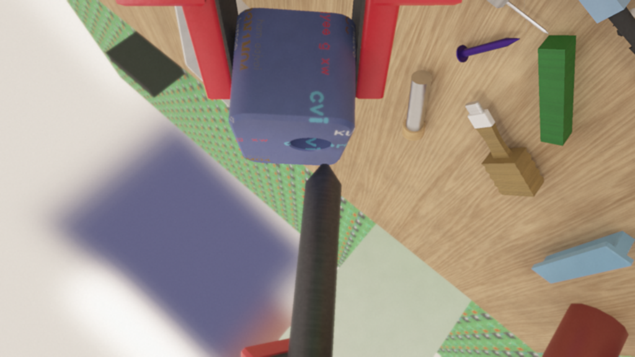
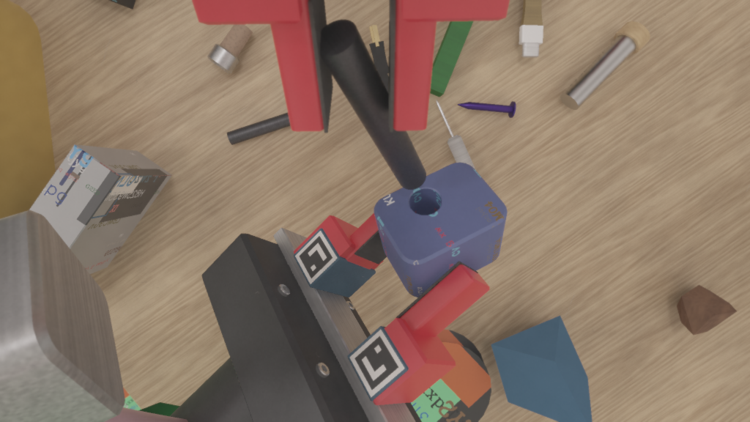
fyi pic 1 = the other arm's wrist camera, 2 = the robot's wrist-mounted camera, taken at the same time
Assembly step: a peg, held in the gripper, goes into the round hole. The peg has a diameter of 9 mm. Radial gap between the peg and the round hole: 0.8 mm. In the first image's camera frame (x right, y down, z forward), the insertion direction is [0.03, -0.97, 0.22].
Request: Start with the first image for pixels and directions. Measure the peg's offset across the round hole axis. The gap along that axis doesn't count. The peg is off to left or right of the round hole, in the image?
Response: Right

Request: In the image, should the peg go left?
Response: Yes

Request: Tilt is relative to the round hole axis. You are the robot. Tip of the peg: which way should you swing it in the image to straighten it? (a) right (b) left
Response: b

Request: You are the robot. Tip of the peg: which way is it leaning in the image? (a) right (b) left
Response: a

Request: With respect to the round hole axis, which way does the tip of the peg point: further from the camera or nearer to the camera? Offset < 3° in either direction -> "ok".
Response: further

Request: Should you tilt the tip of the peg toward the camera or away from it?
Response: toward

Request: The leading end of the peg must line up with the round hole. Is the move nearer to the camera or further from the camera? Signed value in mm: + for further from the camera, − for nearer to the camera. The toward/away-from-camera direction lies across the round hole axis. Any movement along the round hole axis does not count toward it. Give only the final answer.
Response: 1

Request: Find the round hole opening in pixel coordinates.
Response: x=310, y=145

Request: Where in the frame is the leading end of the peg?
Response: x=325, y=165

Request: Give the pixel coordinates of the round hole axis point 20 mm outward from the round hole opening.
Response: x=308, y=223

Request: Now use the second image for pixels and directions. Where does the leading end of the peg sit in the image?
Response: x=416, y=184

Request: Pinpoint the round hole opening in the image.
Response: x=425, y=200

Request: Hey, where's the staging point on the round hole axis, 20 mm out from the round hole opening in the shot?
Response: x=421, y=161

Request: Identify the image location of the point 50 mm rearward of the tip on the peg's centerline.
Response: x=363, y=87

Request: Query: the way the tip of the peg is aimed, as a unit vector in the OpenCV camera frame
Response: [0.33, 0.38, 0.86]

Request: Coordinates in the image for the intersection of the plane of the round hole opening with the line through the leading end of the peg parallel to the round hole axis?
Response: x=417, y=194

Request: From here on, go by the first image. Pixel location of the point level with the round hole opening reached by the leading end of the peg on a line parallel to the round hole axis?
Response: x=325, y=144

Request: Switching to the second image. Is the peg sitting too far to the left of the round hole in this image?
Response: Yes

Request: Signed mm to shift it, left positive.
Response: -2 mm
